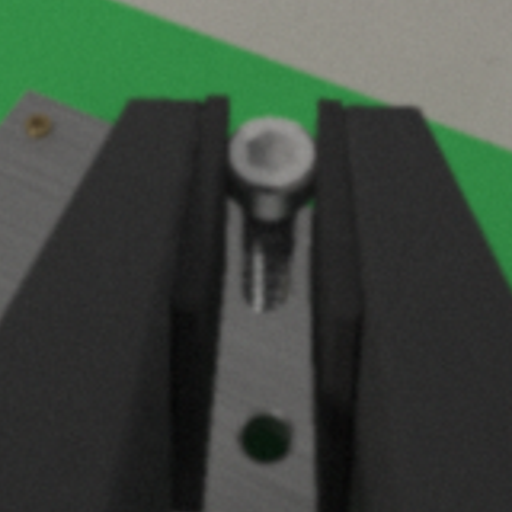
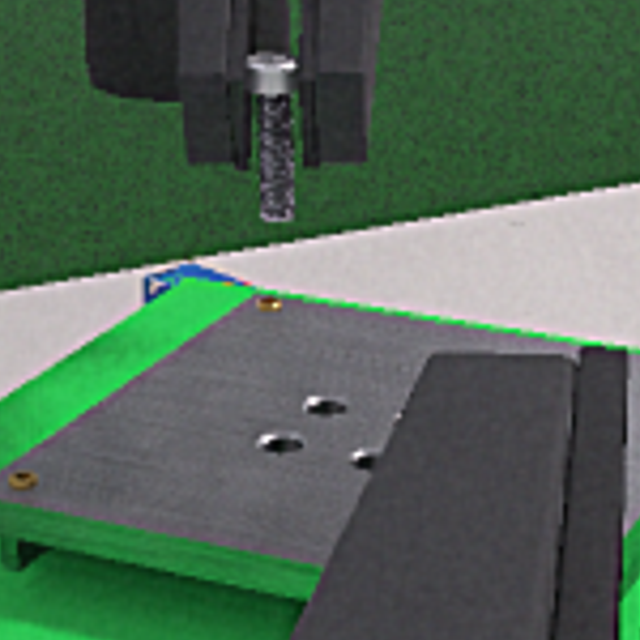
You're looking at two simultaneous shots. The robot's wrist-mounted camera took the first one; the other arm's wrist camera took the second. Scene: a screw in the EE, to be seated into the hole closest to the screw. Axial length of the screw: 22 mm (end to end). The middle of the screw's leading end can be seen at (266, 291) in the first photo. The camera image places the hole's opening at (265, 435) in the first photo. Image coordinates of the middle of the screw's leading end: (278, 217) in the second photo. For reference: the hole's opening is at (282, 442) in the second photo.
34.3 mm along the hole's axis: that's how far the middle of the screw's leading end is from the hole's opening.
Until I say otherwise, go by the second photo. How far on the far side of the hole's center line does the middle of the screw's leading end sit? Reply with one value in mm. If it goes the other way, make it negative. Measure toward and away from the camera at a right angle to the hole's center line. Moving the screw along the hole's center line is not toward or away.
0.1
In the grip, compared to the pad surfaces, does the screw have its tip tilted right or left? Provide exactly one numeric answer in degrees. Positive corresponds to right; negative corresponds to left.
0
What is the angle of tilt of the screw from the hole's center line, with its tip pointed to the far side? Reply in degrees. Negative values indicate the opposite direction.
0
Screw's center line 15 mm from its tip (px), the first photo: (269, 203)
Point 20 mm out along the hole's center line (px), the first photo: (269, 358)
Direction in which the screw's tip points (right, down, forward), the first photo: [0.04, 0.62, 0.78]
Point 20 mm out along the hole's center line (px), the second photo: (277, 313)
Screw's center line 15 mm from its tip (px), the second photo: (274, 112)
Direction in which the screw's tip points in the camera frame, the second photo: [0.00, 0.92, 0.39]
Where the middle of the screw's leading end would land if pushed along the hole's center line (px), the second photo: (285, 442)
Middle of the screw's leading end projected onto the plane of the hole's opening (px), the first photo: (261, 436)
